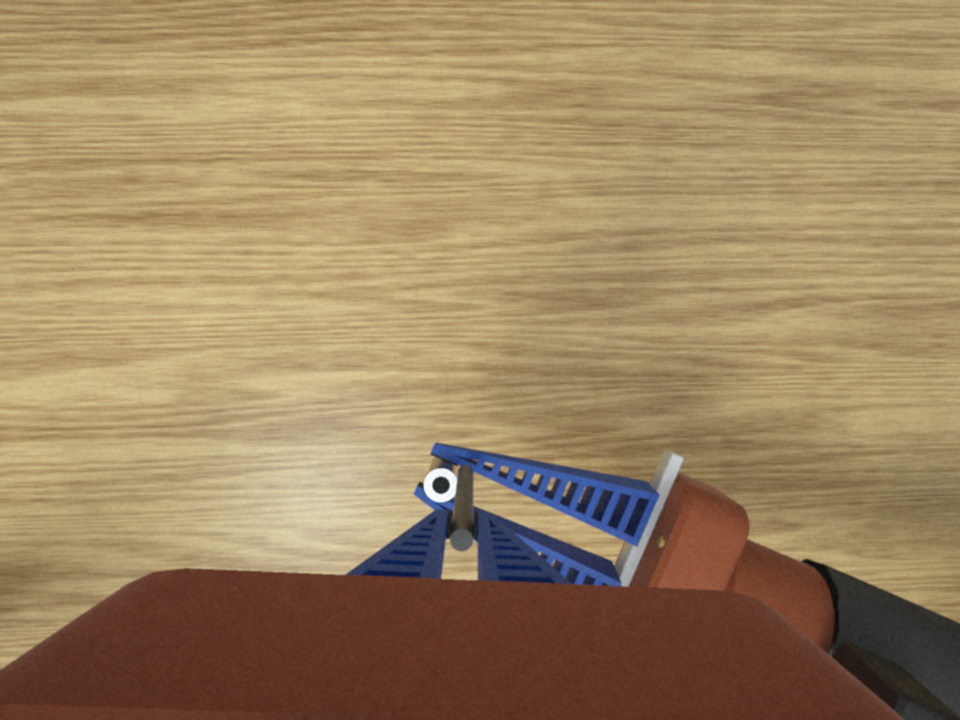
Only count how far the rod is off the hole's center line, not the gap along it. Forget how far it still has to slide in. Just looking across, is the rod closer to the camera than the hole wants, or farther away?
closer
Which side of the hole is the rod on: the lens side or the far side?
the lens side
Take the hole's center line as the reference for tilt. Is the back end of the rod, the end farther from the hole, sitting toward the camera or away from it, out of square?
Away from it
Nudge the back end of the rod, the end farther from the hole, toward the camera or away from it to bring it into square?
Toward the camera
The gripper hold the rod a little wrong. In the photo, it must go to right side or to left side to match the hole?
Left side
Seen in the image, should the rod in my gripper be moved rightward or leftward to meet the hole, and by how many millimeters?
Leftward, 10 mm
